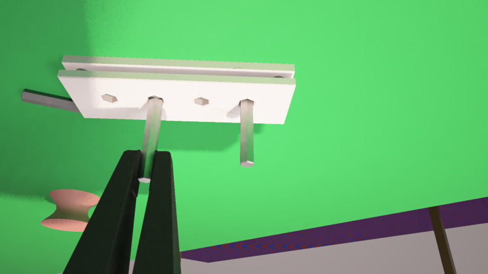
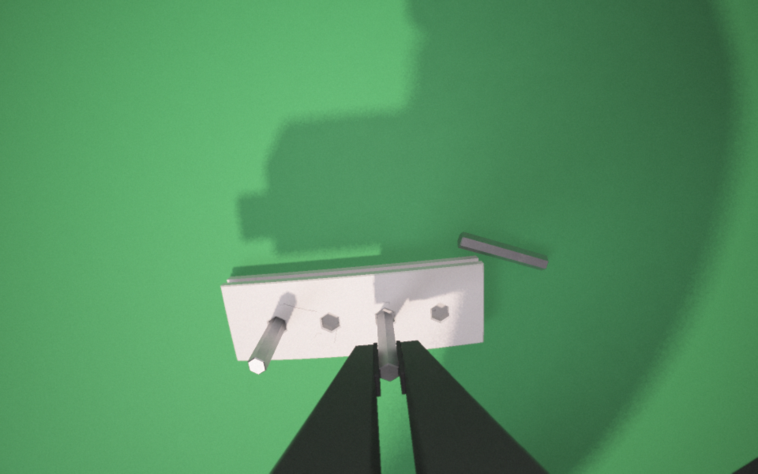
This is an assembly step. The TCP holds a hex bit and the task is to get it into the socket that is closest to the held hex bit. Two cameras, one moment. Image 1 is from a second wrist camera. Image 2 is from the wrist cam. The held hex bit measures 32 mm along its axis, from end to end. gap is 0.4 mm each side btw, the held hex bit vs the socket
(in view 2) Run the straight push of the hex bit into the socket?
Yes. It's lined up and straight, so push it straight in.
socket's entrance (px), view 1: (155,100)
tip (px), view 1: (156,101)
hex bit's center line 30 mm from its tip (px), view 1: (145,174)
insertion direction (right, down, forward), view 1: [0.00, -0.88, 0.47]
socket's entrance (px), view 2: (385,318)
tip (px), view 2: (384,318)
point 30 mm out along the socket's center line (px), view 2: (390,368)
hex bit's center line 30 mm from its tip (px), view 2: (389,368)
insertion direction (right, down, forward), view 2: [-0.02, -0.21, 0.98]
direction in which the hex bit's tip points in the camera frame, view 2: [-0.02, -0.21, 0.98]
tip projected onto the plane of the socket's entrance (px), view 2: (384,318)
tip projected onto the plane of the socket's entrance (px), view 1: (156,100)
